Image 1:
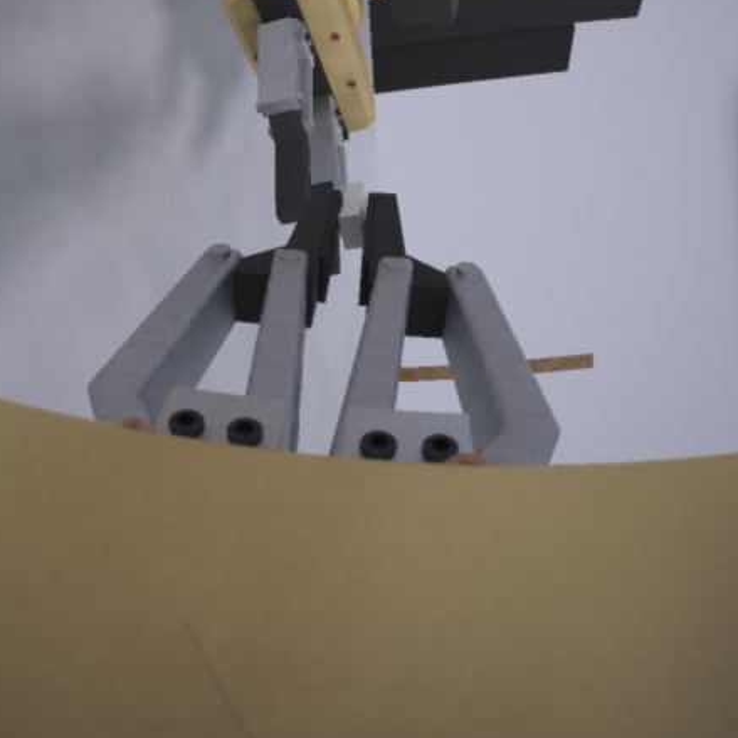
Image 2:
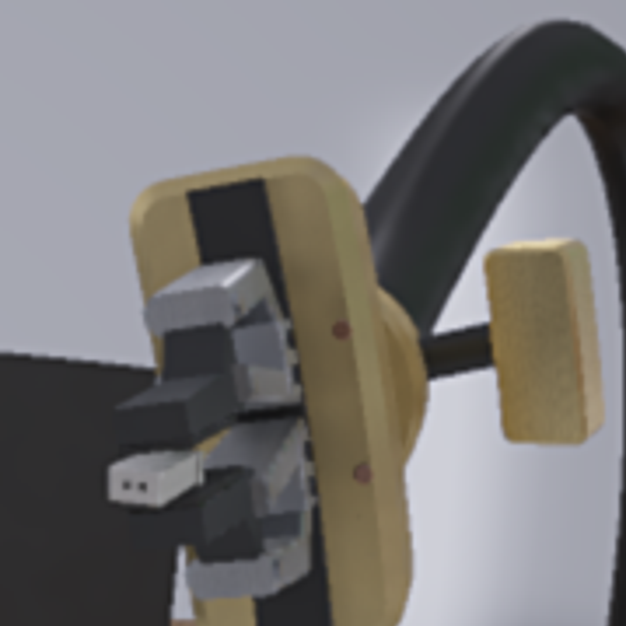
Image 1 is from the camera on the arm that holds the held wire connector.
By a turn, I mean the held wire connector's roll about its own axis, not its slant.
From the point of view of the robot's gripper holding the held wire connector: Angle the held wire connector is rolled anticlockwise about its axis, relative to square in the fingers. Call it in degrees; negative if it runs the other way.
12.8
